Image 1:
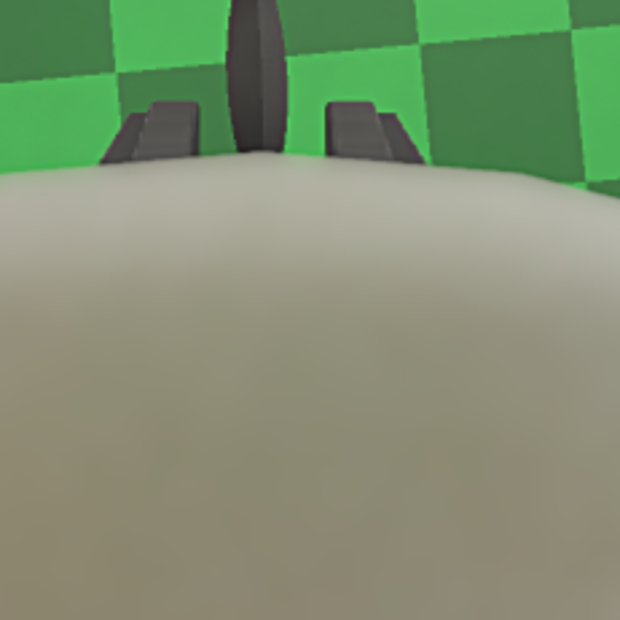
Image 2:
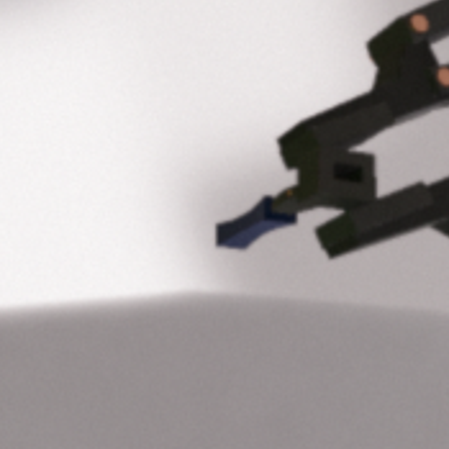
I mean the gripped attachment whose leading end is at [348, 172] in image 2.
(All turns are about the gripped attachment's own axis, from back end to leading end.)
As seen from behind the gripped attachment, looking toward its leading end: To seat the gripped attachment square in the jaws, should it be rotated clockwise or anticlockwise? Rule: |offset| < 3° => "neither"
Clockwise
